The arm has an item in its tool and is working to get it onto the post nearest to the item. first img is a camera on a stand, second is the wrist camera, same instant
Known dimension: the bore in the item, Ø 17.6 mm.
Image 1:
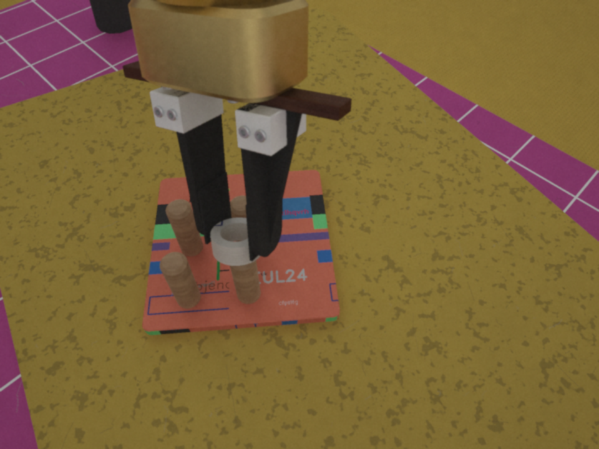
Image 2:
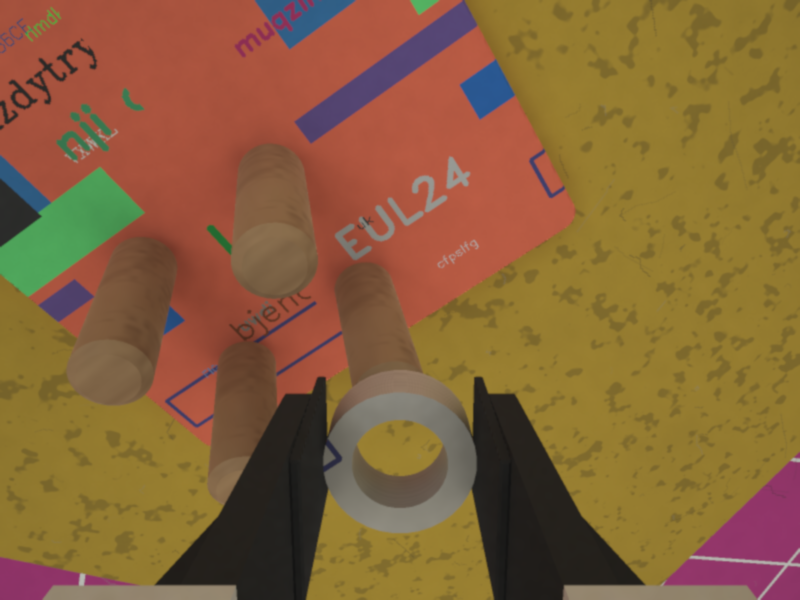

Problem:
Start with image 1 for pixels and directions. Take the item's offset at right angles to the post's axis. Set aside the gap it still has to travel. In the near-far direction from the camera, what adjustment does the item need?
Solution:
Move it farther from the camera.

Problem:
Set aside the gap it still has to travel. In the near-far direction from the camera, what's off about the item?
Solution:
It's too near the camera.

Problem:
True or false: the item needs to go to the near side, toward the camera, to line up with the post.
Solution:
False

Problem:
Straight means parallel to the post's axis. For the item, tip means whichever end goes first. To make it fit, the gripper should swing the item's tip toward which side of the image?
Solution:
Right

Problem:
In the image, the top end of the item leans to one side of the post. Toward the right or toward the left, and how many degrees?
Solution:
Toward the right, 4°

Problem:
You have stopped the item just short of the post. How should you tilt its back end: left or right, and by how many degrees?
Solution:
Left, 4°

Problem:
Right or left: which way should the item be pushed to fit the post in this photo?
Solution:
It should be pushed to the right.

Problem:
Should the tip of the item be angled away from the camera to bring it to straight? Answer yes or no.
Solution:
yes

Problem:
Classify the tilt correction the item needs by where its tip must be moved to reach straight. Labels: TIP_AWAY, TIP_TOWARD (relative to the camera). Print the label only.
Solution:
TIP_AWAY
